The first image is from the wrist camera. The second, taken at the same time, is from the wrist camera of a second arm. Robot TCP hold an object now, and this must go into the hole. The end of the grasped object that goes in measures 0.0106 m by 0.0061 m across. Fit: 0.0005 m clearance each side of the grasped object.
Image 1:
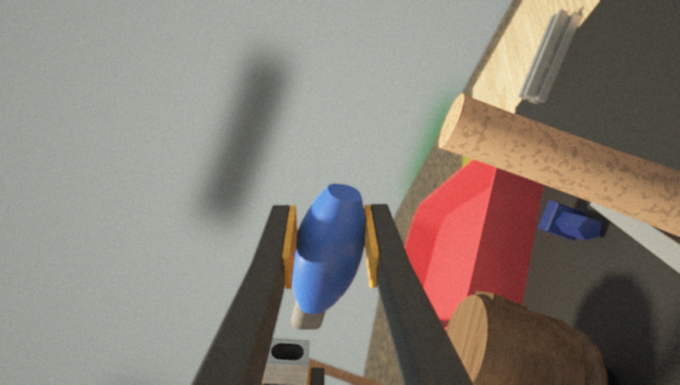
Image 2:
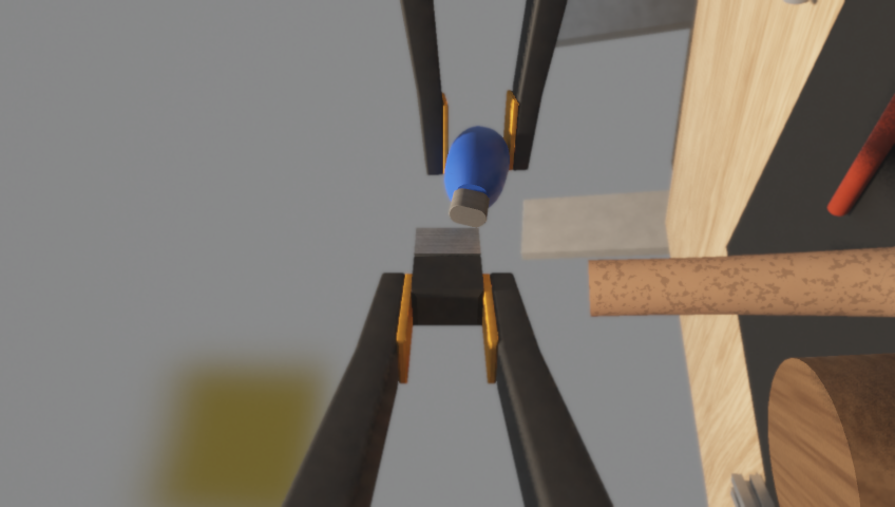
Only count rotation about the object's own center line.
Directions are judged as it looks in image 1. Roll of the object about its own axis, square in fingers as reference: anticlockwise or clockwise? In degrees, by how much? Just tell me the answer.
11° anticlockwise
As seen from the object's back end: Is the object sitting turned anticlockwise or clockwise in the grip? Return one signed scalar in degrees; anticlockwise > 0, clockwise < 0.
11
